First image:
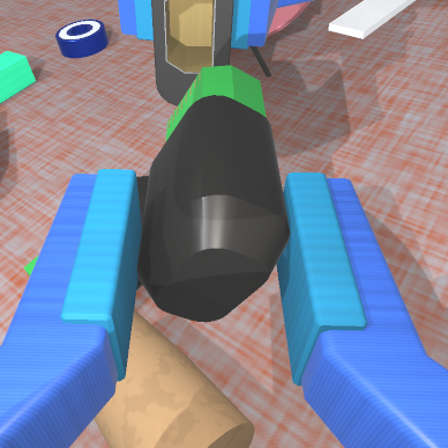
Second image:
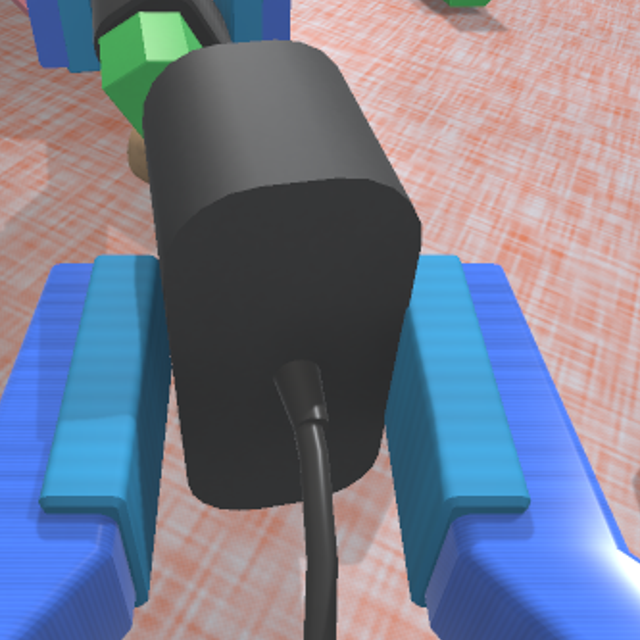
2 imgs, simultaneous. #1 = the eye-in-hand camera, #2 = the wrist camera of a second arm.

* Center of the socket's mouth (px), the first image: (189, 32)
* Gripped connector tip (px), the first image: (208, 107)
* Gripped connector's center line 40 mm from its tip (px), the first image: (209, 247)
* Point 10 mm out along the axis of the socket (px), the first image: (188, 50)
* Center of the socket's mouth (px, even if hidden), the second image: (253, 223)
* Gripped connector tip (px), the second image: (185, 127)
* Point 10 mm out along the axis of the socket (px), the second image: (238, 172)
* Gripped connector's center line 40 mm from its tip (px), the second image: (161, 11)
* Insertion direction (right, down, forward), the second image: [0.18, 0.69, -0.70]
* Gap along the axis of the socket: 28.5 mm
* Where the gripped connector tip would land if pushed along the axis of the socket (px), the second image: (213, 256)
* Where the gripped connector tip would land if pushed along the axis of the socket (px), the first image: (207, 48)

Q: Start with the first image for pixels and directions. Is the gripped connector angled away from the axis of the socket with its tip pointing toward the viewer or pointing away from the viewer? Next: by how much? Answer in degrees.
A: 0°

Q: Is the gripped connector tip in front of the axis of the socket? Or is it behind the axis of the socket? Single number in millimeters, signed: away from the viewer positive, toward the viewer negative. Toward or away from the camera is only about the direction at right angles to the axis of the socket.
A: 4.3

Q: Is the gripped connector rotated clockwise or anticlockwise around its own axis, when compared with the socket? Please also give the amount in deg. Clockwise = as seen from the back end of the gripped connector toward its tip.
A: Clockwise, 29°
